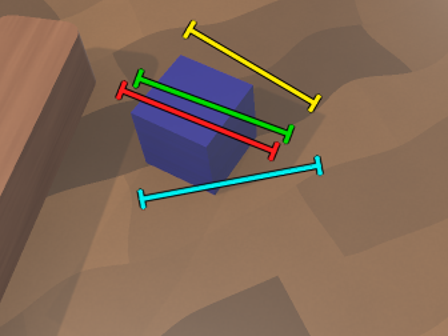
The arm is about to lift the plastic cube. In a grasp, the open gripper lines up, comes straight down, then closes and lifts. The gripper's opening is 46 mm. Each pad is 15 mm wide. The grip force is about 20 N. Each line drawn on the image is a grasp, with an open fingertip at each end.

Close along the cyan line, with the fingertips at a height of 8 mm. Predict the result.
A finger catches its edge, and pushes it aside.
